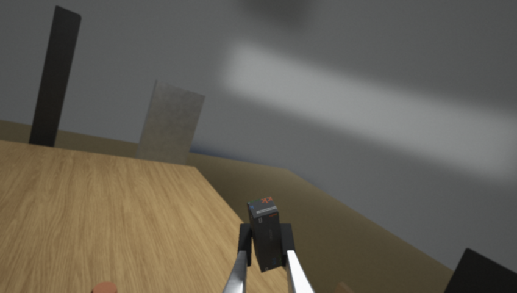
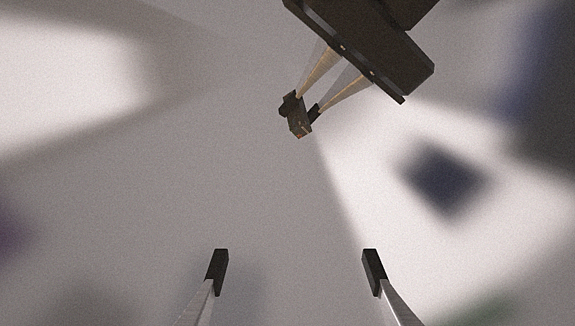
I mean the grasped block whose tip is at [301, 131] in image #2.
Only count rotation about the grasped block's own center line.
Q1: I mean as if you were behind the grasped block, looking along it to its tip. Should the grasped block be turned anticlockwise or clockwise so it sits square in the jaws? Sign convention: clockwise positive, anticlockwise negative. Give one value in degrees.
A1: 17
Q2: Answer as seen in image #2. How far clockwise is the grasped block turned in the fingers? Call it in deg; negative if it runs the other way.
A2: 17
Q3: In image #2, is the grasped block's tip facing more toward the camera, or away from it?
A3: toward
